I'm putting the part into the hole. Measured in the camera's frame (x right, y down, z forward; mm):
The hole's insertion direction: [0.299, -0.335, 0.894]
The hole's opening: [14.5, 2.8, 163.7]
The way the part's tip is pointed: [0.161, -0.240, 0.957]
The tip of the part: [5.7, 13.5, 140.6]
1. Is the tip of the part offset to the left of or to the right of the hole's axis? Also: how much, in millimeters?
left, 0.9 mm

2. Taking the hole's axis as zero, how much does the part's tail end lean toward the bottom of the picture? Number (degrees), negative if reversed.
-6.4

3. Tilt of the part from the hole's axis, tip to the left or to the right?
left
